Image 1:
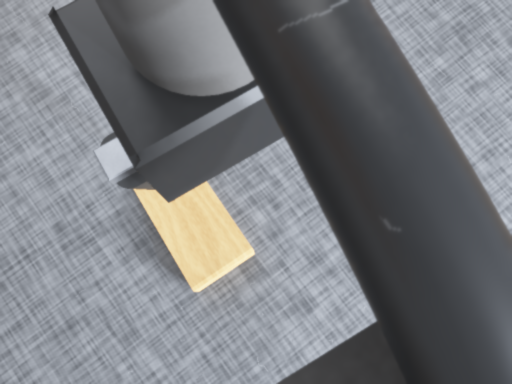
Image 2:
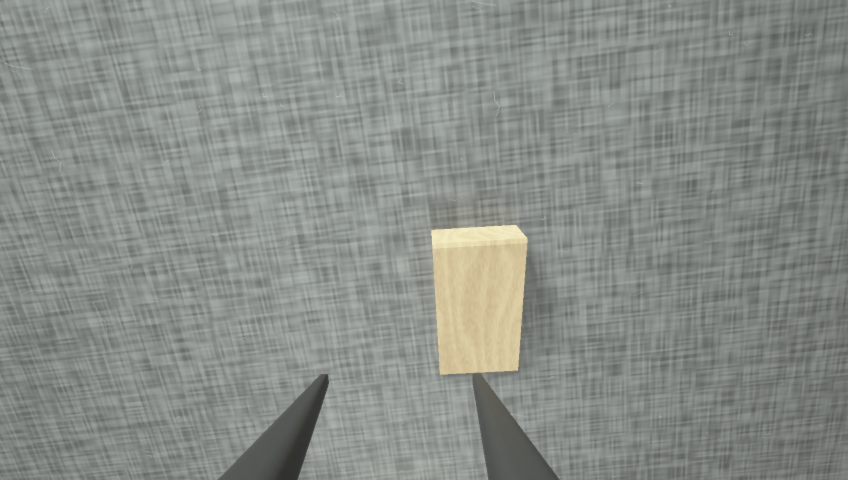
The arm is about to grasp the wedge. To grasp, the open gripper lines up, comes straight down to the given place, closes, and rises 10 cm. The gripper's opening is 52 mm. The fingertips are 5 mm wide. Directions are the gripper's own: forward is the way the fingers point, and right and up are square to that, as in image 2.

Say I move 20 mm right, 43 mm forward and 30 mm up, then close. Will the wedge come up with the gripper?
No

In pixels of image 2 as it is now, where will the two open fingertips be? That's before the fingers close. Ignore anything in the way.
(389, 261) and (508, 260)

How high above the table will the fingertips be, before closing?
8 mm
